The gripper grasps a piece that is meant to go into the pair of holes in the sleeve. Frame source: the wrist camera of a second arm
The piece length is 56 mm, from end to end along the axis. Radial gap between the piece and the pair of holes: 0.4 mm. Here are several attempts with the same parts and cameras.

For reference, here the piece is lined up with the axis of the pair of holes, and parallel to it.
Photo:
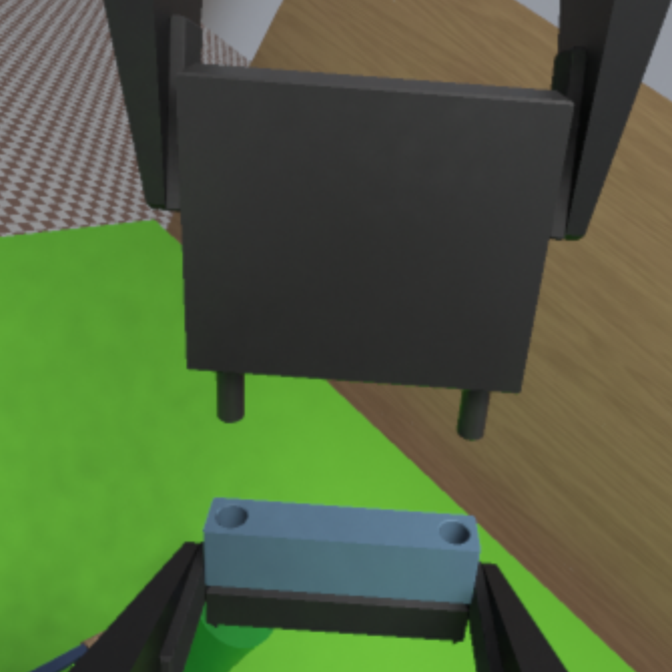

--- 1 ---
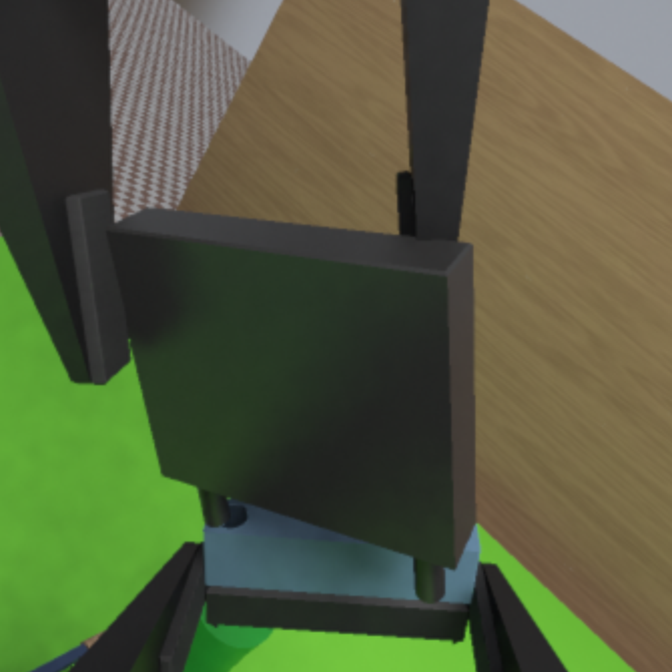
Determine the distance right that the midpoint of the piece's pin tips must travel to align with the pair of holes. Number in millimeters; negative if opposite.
4
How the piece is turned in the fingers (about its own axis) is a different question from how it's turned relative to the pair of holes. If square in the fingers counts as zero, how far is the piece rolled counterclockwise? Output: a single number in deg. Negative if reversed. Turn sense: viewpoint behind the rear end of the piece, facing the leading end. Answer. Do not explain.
-24
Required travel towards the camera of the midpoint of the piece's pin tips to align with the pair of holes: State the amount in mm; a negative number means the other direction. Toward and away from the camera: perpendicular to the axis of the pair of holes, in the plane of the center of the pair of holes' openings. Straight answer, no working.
-10
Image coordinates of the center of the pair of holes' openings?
(343, 523)
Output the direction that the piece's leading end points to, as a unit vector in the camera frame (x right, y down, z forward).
[0.07, 0.92, 0.40]

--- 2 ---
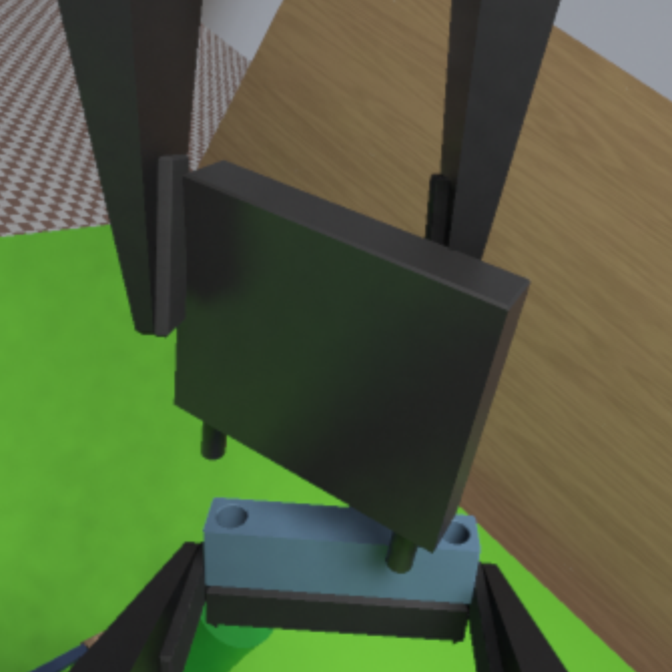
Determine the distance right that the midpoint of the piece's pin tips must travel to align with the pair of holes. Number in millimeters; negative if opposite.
8
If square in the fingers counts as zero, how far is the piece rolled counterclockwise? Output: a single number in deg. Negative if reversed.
-28
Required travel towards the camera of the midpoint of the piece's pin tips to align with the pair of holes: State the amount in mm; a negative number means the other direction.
1
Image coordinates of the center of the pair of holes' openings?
(343, 523)
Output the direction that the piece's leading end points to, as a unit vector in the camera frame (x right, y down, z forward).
[-0.16, 0.87, 0.47]

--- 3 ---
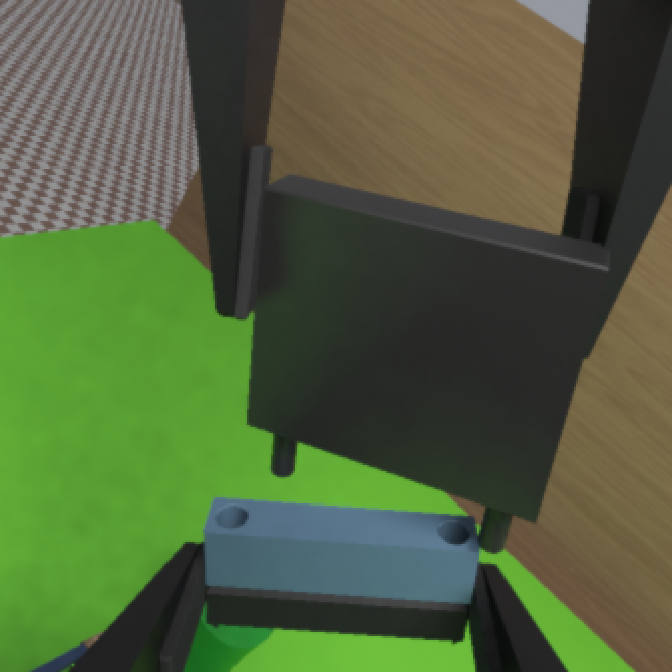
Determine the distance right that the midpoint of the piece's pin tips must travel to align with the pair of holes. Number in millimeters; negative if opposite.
-7
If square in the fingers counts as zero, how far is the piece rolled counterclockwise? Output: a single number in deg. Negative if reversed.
-18
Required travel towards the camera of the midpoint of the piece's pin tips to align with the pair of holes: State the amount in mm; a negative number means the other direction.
3
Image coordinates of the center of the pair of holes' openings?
(343, 523)
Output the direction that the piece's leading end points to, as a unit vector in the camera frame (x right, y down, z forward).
[-0.12, 0.91, 0.39]

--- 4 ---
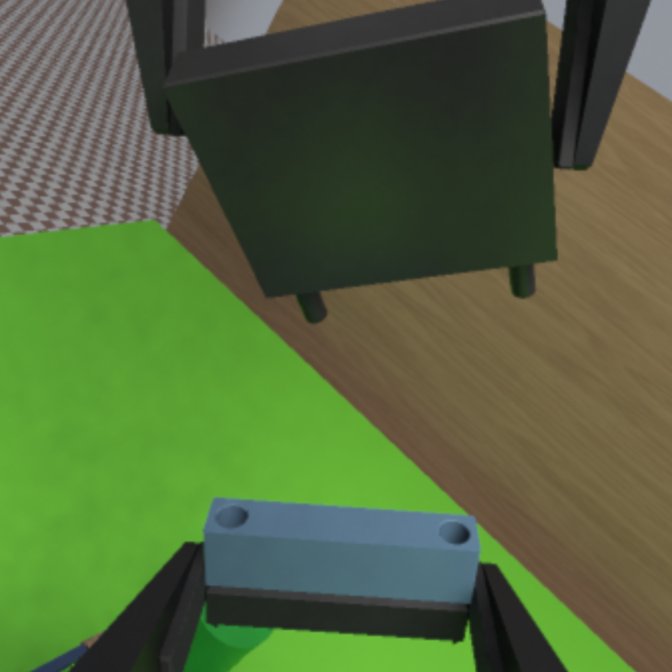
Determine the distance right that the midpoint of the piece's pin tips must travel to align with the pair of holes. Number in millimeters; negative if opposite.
-10
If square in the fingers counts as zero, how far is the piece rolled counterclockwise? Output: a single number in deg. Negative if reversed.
3
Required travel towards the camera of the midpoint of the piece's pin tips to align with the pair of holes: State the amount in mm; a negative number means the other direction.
23
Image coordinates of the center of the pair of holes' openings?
(343, 523)
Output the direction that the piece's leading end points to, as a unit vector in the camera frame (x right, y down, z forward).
[0.22, 0.70, 0.68]

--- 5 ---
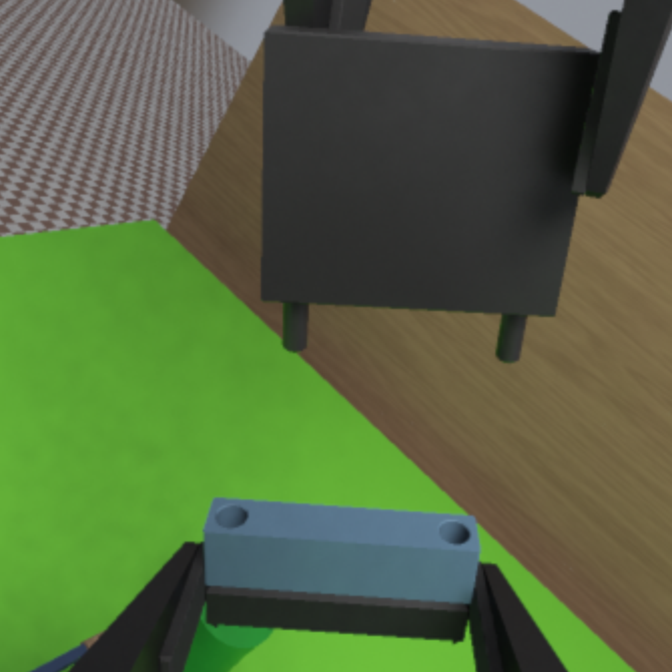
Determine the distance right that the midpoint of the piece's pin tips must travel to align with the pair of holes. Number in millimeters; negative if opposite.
-8
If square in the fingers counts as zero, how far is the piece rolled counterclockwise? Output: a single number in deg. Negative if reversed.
25
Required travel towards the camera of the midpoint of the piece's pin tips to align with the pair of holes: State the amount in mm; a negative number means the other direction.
17
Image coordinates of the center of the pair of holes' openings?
(343, 523)
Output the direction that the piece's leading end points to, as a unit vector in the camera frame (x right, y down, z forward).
[-0.07, 0.92, 0.39]

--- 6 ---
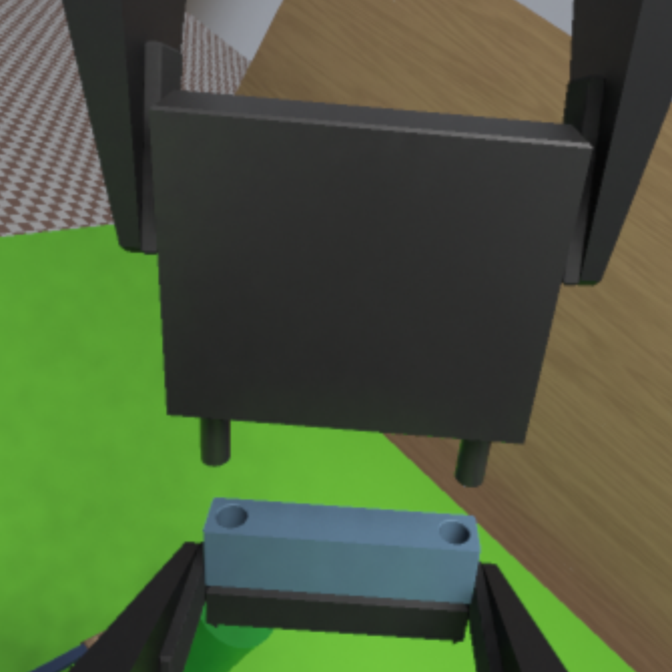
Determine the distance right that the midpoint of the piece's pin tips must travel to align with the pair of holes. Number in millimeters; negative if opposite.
1
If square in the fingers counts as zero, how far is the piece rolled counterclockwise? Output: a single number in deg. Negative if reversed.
0
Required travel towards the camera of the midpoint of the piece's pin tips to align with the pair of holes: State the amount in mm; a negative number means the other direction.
-8
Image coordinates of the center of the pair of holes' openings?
(343, 523)
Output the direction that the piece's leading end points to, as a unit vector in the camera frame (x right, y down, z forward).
[-0.08, 0.90, 0.43]

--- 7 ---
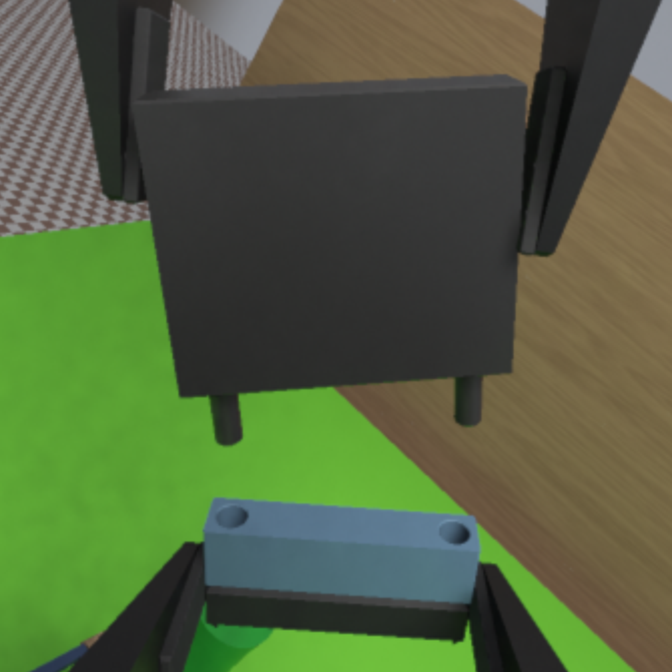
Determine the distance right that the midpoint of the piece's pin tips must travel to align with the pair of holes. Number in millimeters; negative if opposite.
0
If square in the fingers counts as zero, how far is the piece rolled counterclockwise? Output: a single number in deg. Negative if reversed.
6
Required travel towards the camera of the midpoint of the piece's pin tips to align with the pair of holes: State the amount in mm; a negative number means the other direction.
0
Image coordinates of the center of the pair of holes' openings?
(343, 523)
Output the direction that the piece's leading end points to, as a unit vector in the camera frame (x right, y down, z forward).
[0.03, 0.92, 0.38]
